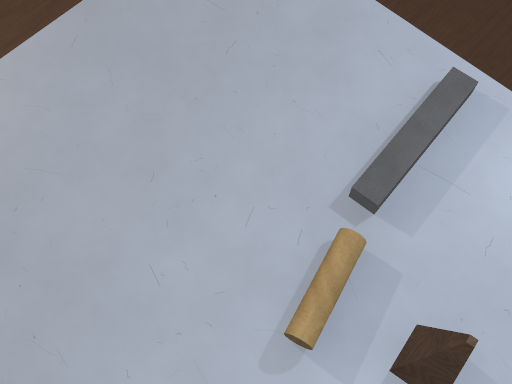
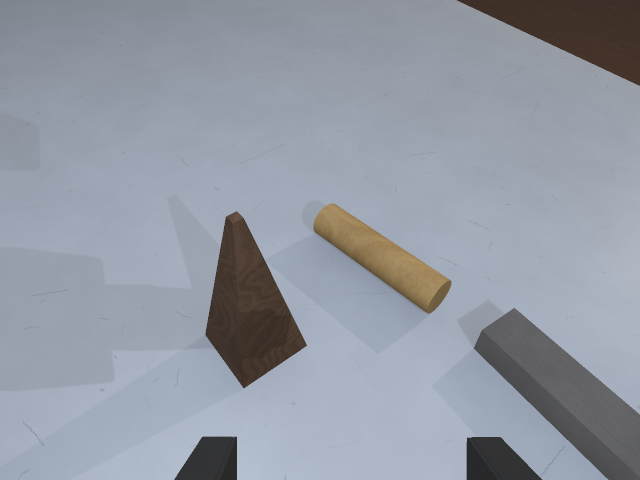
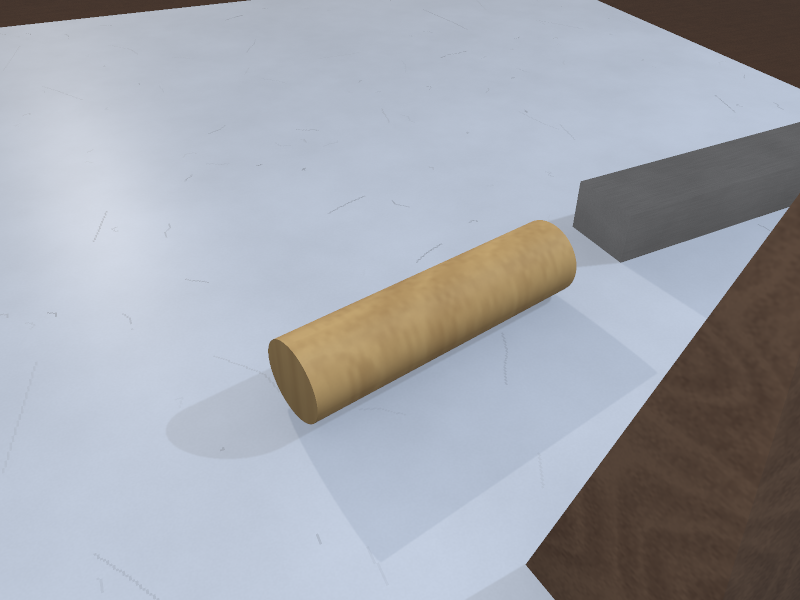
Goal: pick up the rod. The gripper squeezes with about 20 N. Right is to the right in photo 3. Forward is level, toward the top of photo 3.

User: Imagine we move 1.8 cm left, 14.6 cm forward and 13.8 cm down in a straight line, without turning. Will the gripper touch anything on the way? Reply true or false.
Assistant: true
